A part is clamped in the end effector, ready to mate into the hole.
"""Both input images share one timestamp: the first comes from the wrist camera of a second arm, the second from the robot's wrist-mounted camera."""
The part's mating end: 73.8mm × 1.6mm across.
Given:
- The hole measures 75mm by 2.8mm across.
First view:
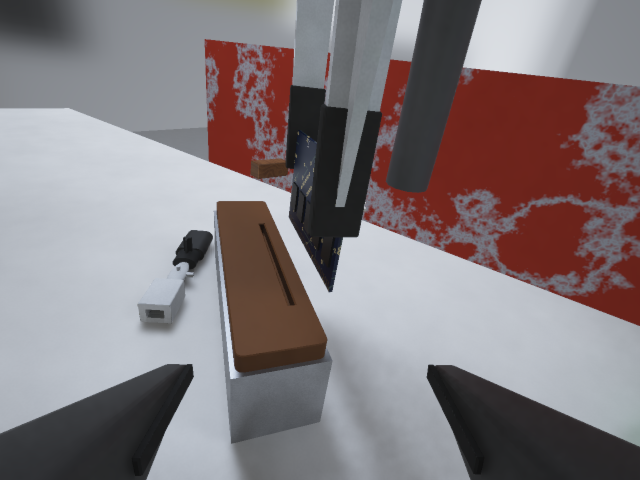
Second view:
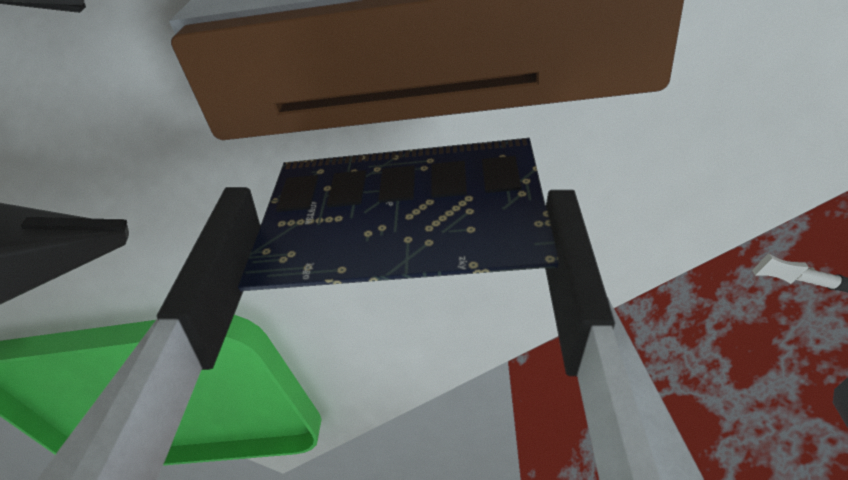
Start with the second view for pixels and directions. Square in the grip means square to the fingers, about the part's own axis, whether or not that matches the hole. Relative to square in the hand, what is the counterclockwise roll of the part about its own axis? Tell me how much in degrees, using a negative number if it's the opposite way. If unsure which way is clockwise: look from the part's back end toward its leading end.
+6.6

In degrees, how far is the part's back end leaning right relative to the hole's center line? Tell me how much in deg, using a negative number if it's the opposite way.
+0.6

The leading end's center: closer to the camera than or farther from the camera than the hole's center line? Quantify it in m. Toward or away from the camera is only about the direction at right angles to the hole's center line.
0.0159 m farther

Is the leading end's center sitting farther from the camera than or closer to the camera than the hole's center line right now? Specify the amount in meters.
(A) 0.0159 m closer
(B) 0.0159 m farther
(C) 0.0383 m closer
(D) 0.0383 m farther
B

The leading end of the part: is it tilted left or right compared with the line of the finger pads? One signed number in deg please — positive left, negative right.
+0.8

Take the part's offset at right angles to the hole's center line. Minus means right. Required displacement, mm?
2.1 mm

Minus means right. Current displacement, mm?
-2.1 mm

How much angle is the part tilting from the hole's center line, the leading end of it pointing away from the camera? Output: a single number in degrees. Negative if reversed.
-1.0

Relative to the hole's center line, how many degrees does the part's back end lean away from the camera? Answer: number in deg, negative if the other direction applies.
+1.0

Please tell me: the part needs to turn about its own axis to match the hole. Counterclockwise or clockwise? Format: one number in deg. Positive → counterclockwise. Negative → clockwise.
+0.6
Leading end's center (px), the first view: [306, 248]
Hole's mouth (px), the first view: [273, 256]
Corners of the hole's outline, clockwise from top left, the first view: [259, 224], [264, 223], [294, 303], [288, 304]
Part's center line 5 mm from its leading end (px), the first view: [307, 239]
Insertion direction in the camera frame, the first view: [-0.13, 0.88, 0.46]
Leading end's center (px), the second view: [404, 152]
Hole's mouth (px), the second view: [403, 94]
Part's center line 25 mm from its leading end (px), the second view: [399, 205]
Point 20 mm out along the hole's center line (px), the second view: [398, 130]
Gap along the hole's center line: 0.0051 m
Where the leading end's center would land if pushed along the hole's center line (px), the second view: [405, 142]
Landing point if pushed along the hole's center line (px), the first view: [305, 256]
